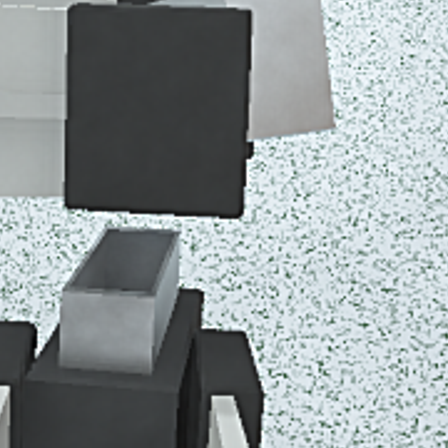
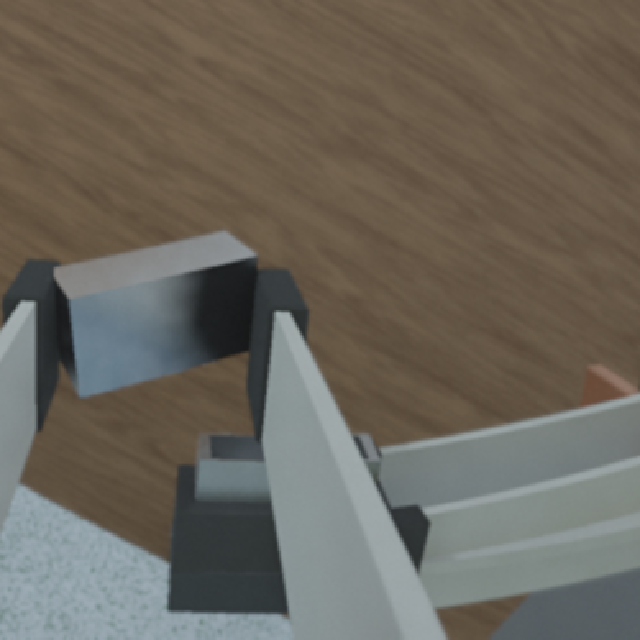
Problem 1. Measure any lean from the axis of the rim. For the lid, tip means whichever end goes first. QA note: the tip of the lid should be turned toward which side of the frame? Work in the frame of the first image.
Left
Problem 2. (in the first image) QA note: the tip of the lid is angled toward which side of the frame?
Right
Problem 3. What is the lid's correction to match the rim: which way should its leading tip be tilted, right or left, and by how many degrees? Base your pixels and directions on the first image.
Left, 9 degrees
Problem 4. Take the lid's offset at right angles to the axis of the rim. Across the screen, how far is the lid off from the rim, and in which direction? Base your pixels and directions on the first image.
14.7 mm to the right
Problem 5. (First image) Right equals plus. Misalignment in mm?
14.7 mm
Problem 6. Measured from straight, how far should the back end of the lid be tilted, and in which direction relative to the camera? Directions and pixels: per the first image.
6°, toward the camera
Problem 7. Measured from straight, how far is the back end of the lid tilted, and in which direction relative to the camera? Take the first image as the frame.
6°, away from the camera
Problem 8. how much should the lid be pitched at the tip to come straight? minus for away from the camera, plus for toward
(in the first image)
-6°
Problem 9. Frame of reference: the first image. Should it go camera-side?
Yes.
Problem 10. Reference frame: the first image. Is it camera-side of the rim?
No.
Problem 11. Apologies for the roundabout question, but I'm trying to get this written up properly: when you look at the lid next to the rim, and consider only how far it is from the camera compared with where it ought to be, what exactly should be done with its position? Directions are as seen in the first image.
Move it closer to the camera
